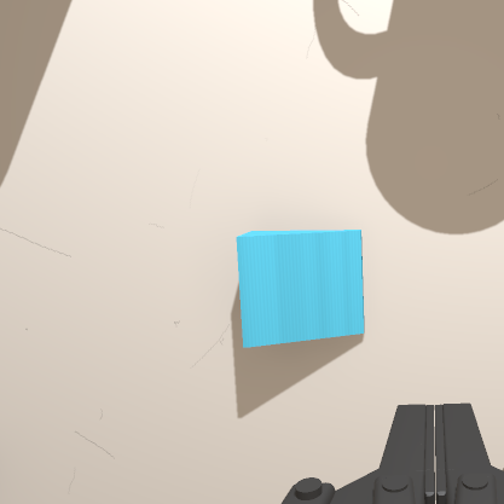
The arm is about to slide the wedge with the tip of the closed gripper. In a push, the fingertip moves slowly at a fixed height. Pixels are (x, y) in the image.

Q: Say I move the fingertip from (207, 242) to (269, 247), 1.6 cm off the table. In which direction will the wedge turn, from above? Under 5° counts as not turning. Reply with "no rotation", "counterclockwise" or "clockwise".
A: clockwise
